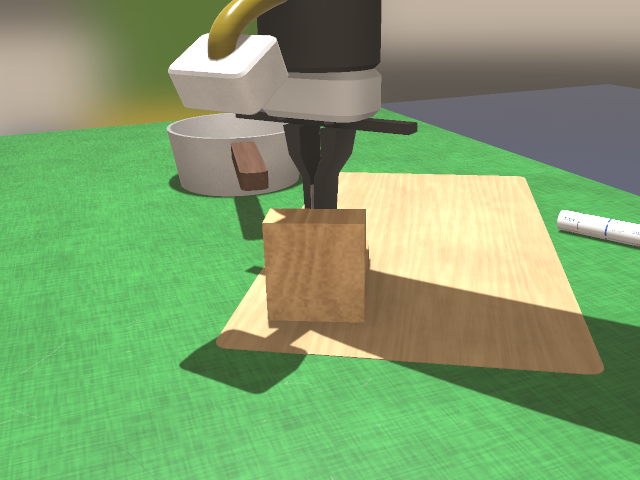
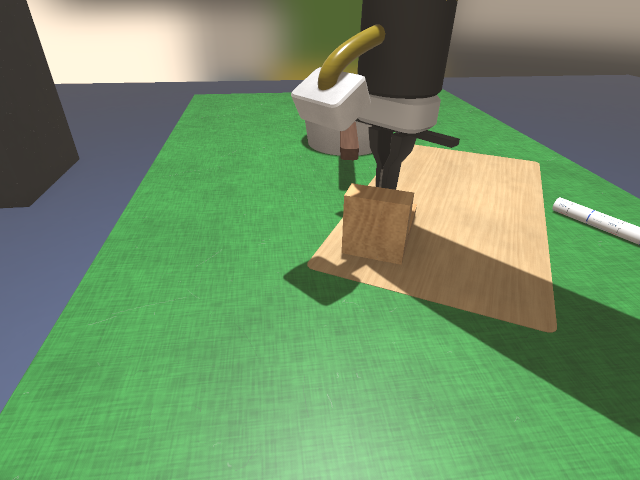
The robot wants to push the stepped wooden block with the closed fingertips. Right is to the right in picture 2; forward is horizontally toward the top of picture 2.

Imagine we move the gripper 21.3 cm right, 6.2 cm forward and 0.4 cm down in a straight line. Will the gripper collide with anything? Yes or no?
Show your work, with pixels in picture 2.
Path of the gripper's tip: (385, 190) to (564, 171)
Height above the table: 4.5 cm to 4.1 cm
Nothing is in the way.
Answer: No
